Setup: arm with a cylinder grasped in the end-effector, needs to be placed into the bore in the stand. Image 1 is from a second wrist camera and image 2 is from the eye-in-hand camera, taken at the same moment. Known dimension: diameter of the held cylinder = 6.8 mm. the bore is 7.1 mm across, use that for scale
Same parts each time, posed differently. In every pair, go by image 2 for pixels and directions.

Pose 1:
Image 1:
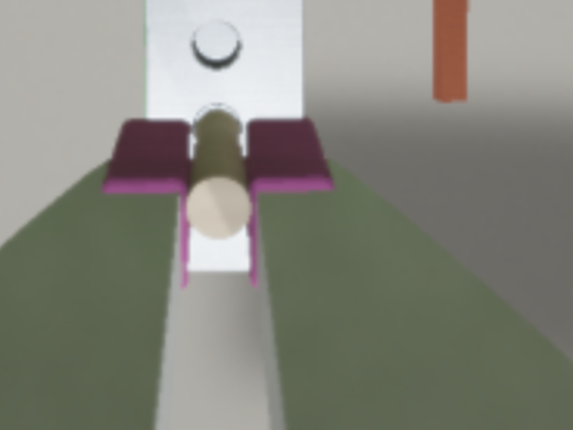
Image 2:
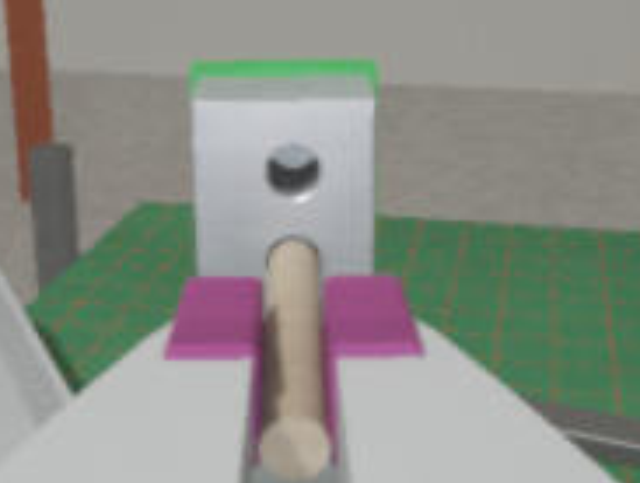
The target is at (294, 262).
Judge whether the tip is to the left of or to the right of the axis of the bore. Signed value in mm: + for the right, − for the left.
0

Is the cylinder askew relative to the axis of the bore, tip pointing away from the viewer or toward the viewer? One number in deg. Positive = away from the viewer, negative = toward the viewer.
0

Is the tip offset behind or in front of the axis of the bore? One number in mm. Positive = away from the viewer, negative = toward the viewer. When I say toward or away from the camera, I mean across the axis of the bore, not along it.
0
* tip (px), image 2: (293, 265)
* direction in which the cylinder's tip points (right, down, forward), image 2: [-0.02, -0.30, 0.95]
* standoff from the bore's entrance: 1 mm

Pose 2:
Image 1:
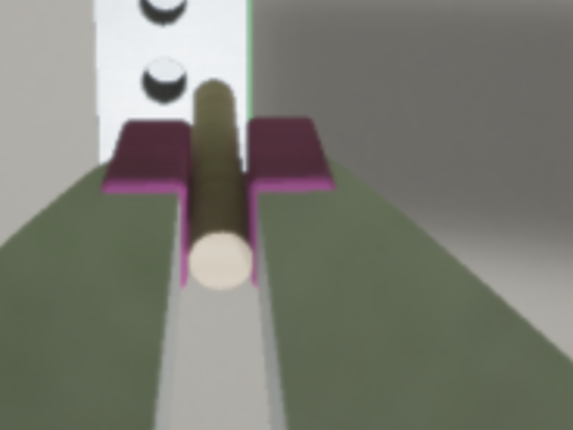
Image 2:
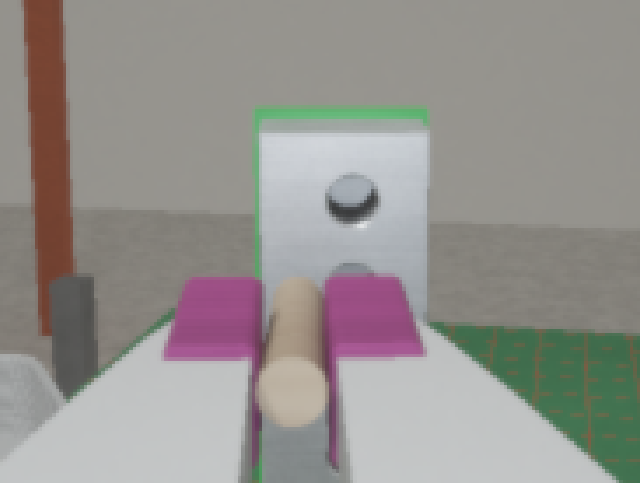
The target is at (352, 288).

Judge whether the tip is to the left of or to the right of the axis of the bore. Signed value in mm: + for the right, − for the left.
-8

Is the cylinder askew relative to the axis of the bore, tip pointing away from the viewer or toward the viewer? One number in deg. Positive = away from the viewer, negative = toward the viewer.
+6

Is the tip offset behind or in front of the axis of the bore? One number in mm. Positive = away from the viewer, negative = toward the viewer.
-1
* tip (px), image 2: (298, 300)
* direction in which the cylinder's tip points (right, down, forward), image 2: [-0.01, -0.09, 1.00]
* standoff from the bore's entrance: 8 mm
